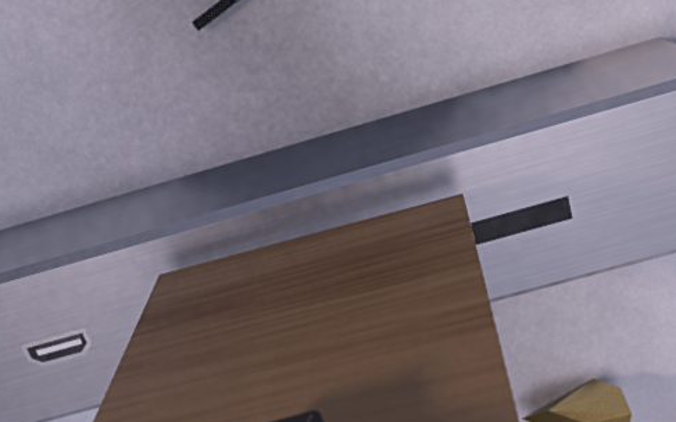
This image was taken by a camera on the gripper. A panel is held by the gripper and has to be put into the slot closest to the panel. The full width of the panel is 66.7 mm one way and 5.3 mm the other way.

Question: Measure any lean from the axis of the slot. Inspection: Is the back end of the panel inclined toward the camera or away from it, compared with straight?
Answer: The back end is inclined 2° away from the camera.
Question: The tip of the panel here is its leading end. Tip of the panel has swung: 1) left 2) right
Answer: 2
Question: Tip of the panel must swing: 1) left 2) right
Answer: 1
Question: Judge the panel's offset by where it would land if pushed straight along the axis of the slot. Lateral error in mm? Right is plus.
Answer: -25 mm
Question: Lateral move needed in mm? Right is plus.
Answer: 25 mm
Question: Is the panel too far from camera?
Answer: No
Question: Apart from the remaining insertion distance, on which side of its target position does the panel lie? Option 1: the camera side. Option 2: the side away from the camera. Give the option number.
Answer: 1
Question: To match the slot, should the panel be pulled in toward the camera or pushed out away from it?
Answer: Pushed out
